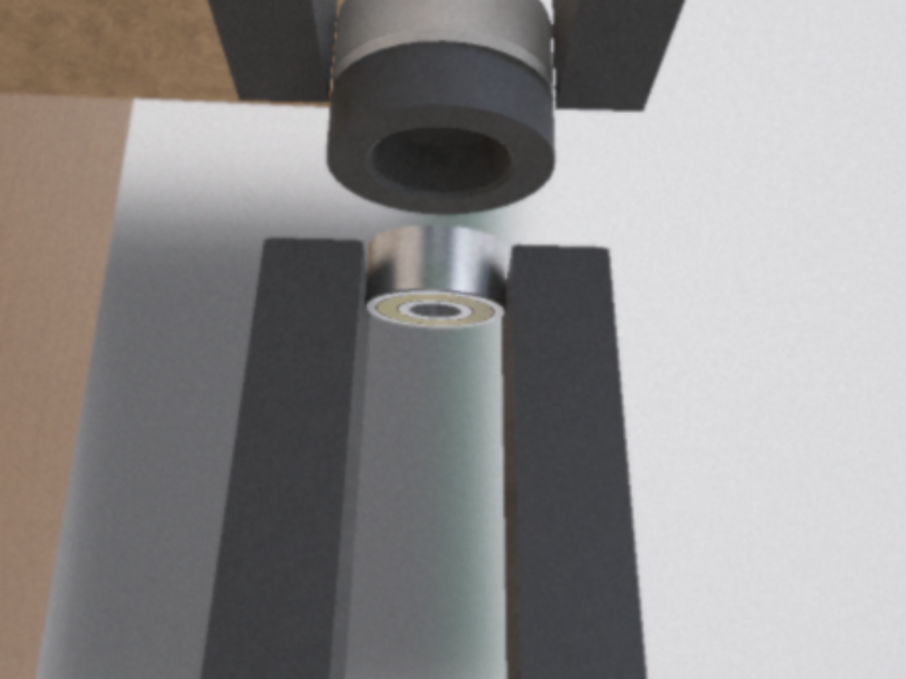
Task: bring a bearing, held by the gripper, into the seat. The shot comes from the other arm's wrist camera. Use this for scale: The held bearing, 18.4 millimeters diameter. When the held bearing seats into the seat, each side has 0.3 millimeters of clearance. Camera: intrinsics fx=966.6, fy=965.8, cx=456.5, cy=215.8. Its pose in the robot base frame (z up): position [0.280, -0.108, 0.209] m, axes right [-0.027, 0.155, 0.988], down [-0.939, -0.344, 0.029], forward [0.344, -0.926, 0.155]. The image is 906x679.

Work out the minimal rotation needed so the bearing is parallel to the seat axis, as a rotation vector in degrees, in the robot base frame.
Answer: [0, 0, -5]
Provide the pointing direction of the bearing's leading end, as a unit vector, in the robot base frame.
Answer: [1.00, 0.00, 0.06]
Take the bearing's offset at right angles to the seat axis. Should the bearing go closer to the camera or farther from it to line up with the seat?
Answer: Closer
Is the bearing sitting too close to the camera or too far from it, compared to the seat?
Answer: Too far
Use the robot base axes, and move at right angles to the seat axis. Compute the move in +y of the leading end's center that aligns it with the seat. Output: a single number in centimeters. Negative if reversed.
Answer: 0.21
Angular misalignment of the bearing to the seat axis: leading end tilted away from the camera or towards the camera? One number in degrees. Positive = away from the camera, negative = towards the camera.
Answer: -5
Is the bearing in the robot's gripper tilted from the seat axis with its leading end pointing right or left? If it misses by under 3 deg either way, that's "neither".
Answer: neither
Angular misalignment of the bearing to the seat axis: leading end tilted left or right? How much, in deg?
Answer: right, 1 deg
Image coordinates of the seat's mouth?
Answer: (440, 165)
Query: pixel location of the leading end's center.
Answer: (438, 249)
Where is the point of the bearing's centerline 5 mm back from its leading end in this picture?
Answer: (436, 285)
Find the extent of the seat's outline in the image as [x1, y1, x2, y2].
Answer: [370, 130, 510, 196]
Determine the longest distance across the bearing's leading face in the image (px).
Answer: 138 px
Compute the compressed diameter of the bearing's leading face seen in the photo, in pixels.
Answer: 44 px
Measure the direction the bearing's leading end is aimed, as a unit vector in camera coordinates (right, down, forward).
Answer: [0.04, -0.94, 0.35]
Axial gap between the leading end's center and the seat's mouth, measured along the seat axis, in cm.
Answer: 1.15 cm
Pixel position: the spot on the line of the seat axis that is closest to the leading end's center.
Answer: (438, 242)
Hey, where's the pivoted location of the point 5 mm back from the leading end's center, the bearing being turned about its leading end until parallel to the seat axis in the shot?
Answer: (437, 284)
